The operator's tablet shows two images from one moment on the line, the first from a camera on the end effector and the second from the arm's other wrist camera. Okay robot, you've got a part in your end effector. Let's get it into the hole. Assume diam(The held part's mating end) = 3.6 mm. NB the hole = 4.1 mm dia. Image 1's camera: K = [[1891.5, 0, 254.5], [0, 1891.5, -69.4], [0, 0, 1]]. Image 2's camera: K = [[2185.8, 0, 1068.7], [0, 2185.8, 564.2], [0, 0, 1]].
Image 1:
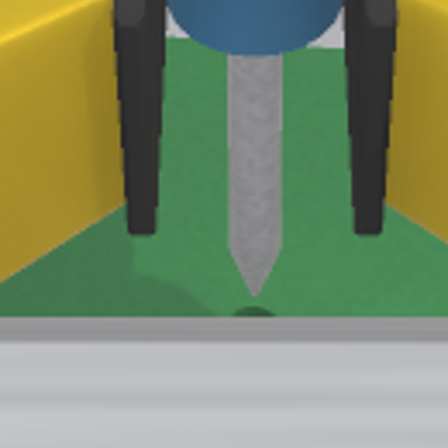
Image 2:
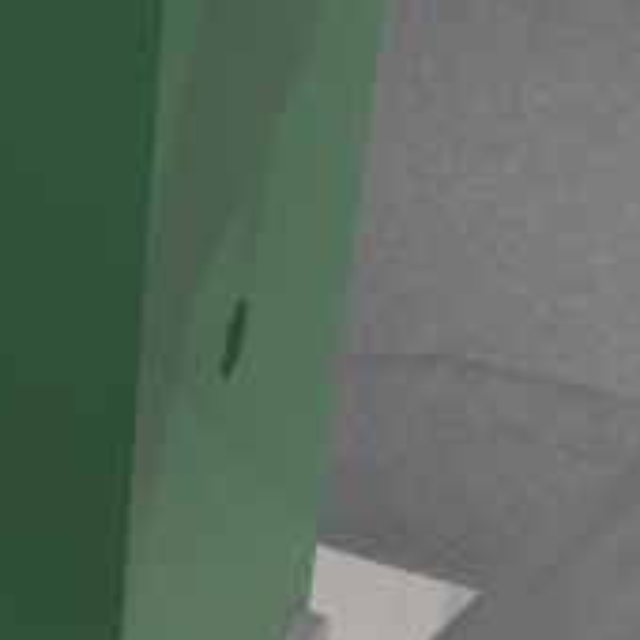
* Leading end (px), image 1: (254, 293)
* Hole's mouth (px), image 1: (252, 329)
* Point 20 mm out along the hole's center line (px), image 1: (252, 150)
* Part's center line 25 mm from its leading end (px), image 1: (254, 53)
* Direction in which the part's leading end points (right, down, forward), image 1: [0.00, 0.75, 0.66]
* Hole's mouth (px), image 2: (234, 338)
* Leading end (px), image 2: (325, 362)
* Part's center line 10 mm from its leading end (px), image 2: (532, 410)
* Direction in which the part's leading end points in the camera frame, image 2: [-0.96, -0.22, -0.20]
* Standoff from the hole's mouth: 4.3 mm
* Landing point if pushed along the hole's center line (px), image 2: (234, 341)
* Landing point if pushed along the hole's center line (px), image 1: (254, 329)
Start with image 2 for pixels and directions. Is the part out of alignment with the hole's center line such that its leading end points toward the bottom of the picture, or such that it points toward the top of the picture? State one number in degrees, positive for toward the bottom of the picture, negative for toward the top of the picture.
0
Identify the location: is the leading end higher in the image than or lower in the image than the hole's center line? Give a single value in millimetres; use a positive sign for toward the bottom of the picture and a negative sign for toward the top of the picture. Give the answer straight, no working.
0.1
